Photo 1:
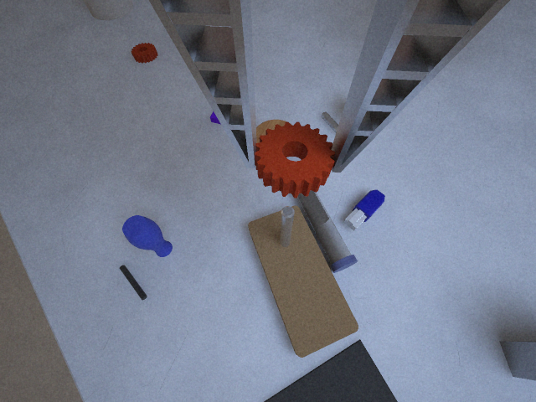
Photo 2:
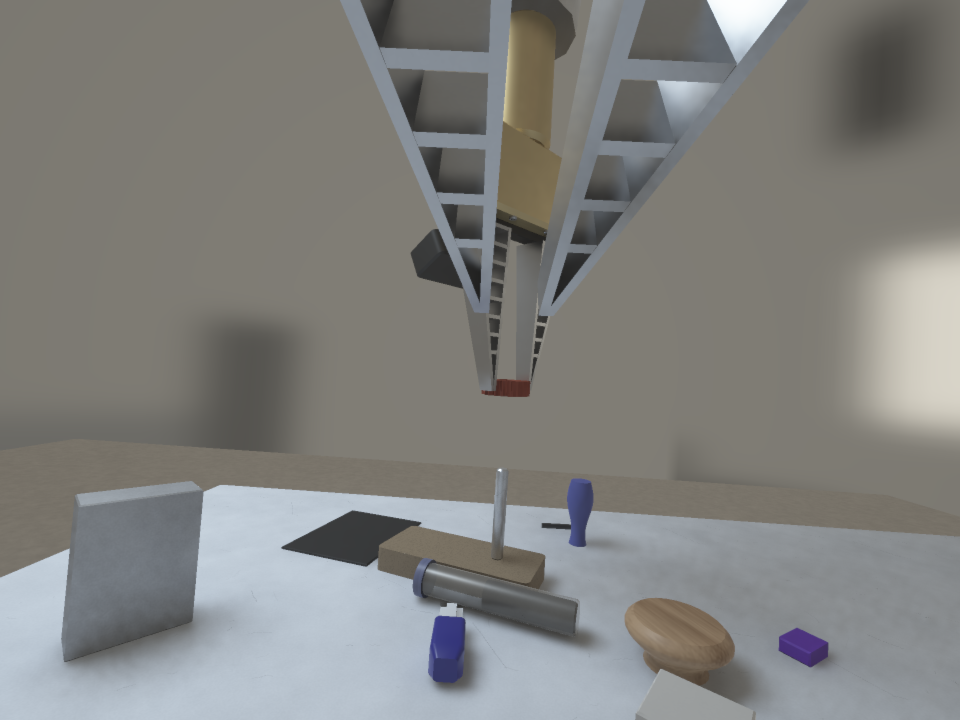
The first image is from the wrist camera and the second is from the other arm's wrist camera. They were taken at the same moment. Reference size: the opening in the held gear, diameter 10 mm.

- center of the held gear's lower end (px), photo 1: (292, 165)
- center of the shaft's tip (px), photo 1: (287, 211)
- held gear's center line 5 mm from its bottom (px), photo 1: (293, 158)
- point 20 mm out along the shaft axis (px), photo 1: (289, 194)
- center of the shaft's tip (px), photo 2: (502, 468)
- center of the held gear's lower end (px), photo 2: (505, 394)
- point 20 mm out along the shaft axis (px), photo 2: (504, 437)
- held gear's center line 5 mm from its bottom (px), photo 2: (505, 387)
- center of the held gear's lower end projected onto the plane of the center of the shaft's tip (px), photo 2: (500, 468)
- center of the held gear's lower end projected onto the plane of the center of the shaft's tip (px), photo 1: (288, 213)
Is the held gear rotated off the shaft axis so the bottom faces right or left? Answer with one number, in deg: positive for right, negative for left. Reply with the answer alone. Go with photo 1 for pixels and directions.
-2
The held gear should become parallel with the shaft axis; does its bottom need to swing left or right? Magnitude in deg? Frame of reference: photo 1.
2° right
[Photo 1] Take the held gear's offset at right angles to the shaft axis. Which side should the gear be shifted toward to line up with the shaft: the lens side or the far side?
the far side
